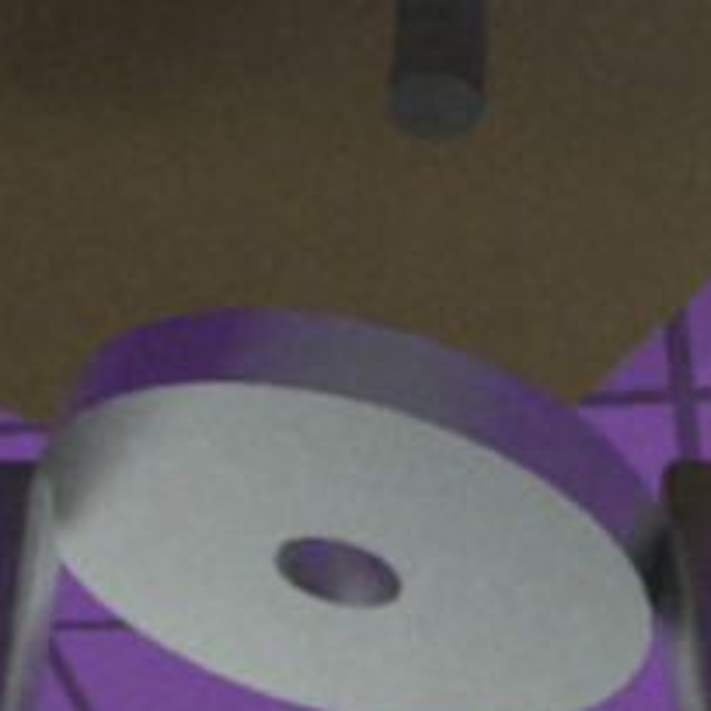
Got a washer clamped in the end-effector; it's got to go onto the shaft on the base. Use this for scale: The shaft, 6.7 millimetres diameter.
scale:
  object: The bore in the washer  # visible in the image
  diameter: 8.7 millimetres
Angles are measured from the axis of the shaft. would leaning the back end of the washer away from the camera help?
no

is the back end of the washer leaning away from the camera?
yes

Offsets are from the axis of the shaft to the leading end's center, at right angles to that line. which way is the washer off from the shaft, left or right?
left

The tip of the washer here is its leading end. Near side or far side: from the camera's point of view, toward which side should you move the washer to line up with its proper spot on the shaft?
Near side

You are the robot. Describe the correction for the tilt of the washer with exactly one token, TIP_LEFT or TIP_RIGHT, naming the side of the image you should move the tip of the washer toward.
TIP_LEFT

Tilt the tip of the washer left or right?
Left
